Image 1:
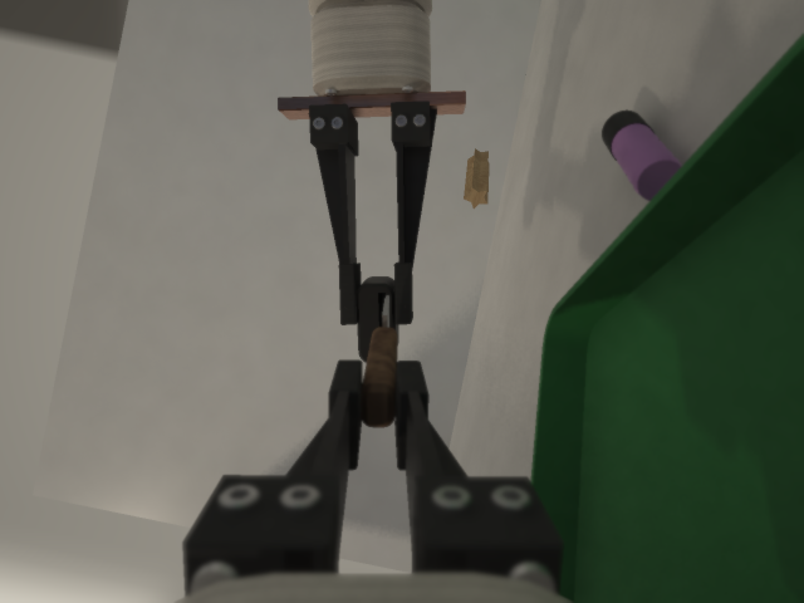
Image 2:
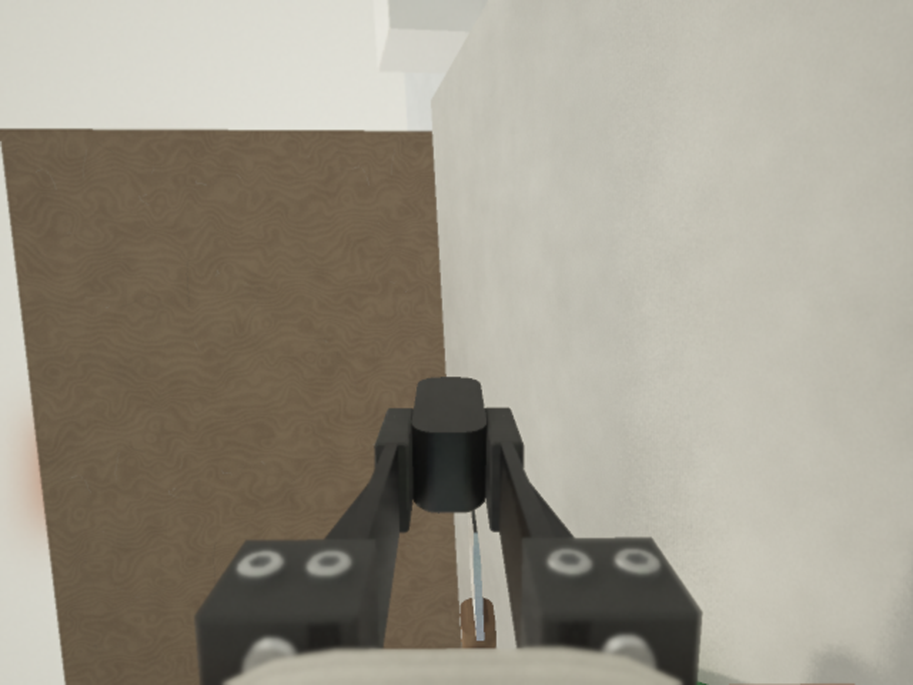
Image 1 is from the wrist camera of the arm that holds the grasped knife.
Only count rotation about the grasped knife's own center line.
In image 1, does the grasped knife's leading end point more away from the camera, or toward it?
Away
